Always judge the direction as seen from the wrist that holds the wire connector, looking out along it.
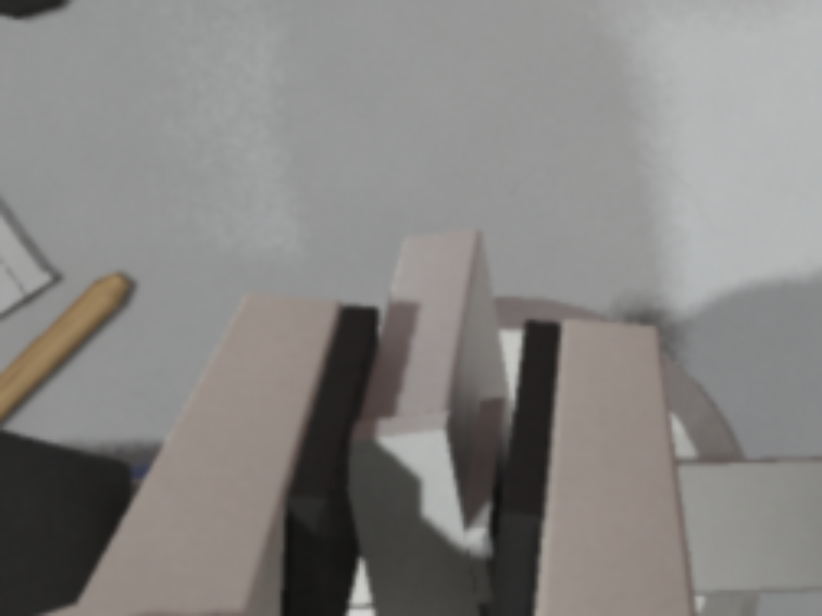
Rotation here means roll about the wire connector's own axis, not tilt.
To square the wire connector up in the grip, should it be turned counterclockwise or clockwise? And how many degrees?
Clockwise, 13 deg
